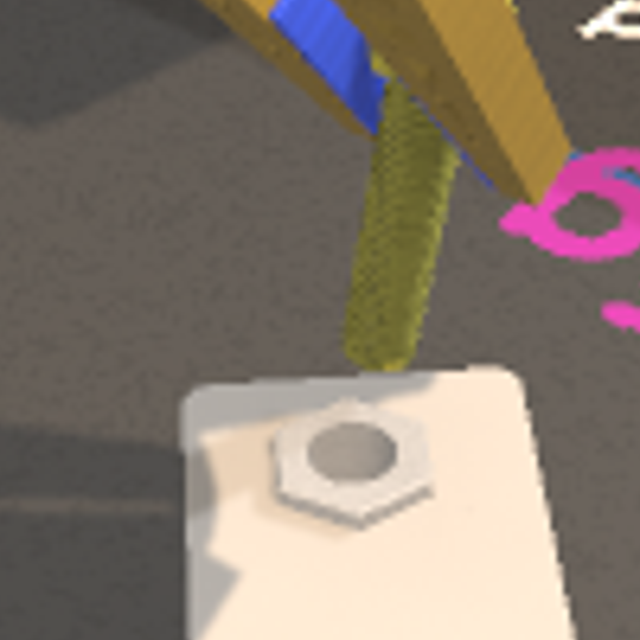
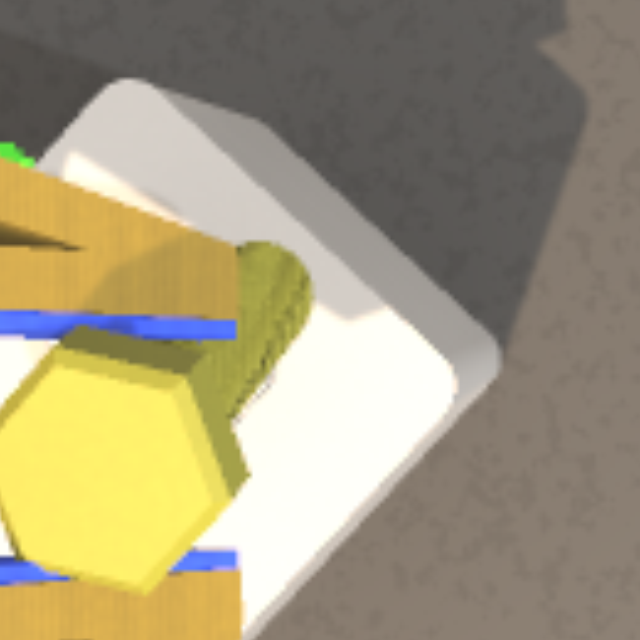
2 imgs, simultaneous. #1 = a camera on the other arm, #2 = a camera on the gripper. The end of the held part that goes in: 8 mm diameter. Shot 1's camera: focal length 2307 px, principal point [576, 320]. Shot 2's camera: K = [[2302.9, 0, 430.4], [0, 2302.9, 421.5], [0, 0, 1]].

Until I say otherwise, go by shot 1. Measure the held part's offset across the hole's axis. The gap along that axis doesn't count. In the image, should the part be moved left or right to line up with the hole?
Left
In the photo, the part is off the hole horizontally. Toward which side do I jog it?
The left side
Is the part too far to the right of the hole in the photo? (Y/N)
Y
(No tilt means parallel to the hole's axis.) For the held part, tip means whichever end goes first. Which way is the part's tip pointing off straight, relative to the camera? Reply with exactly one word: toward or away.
away
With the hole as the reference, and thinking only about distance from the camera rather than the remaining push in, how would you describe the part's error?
Further from the camera than the target
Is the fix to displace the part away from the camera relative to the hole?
No
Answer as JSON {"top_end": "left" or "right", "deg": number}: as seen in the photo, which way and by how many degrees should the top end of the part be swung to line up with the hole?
{"top_end": "left", "deg": 8}
